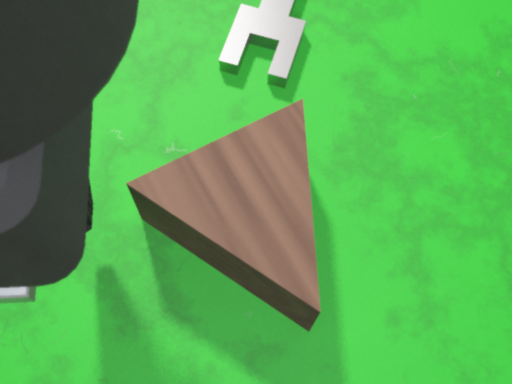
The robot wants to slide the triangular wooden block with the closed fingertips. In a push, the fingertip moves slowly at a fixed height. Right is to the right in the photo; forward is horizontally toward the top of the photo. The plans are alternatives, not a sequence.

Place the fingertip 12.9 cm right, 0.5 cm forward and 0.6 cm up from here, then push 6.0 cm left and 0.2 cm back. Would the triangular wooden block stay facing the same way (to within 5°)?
Yes

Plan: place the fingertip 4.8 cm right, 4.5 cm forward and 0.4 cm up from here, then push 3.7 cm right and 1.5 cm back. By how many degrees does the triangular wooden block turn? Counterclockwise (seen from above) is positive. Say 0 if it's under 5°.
-31

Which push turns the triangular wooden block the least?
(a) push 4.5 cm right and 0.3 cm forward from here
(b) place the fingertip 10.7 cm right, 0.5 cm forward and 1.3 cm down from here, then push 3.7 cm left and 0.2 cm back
(b)

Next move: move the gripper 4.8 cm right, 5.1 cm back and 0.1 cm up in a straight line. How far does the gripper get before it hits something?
All the way
